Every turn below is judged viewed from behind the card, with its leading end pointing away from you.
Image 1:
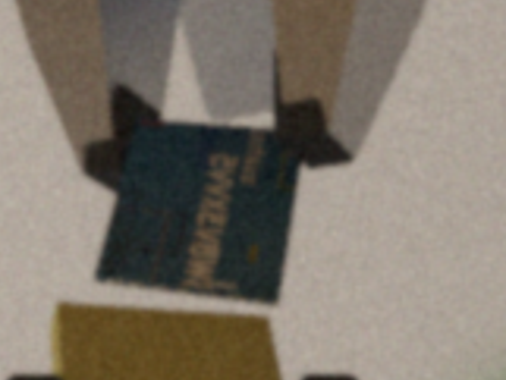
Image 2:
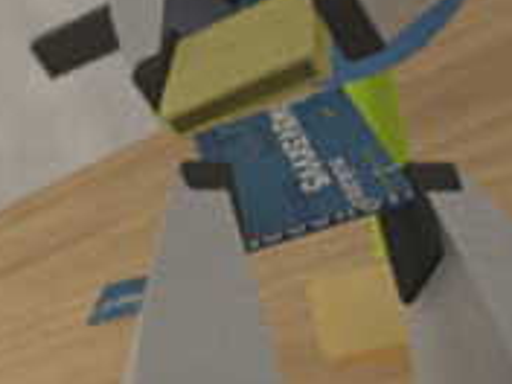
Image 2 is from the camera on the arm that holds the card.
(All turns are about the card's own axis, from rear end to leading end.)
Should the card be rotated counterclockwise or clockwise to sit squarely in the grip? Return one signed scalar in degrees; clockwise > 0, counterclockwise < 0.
22.8

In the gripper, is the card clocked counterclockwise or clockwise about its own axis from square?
Counterclockwise
